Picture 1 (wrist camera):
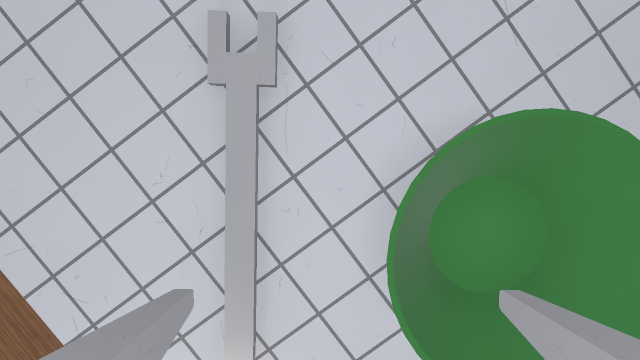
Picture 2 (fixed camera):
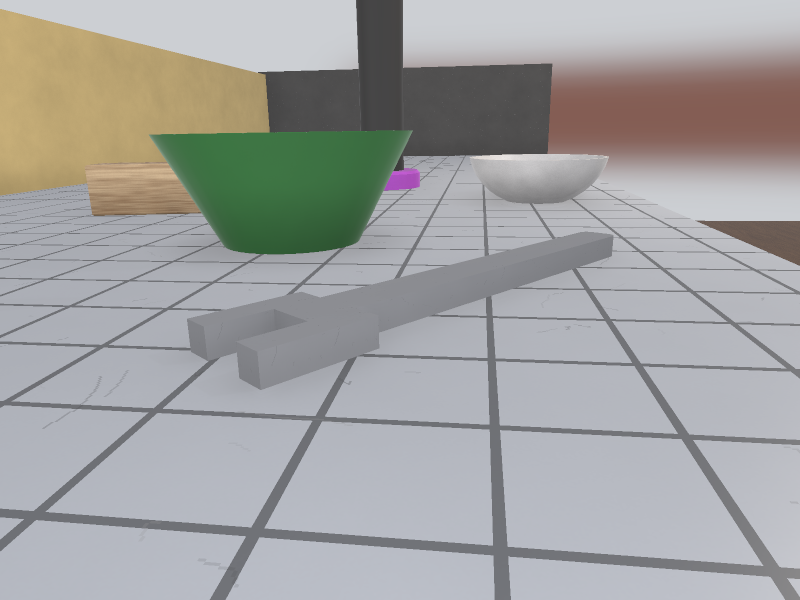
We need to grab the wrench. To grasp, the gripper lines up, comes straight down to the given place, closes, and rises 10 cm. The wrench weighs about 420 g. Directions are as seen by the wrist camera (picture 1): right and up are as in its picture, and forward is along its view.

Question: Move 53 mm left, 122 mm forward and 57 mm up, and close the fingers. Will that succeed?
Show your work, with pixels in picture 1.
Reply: Open fingertips: (169, 151) and (330, 152)
Their height above the table: 7 mm
Way in: clear.
The fingers overlap it by 4 mm from their tips.
Width at the pads: 18 mm
Once gripped, the pads press on it head-on.
Weight: about 420 g
Center of mass: (241, 179), 17 mm horizontally from the middle of where it's gripped
The pads can hold that.
Answer: Yes.

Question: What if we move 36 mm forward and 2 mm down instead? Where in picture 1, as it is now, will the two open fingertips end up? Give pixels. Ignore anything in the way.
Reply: (220, 278) and (461, 279)

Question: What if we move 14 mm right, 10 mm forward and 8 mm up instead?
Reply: (242, 265) and (526, 266)

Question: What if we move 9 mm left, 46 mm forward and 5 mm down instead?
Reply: (204, 278) and (433, 279)

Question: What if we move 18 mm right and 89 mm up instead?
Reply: (246, 29) and (551, 31)

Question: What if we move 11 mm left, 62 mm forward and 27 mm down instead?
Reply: (211, 316) and (420, 316)

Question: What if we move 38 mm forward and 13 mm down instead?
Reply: (221, 302) and (460, 302)

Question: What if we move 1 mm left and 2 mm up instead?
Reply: (191, 290) and (497, 291)

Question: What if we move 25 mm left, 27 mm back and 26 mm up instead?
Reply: (69, 228) and (452, 229)
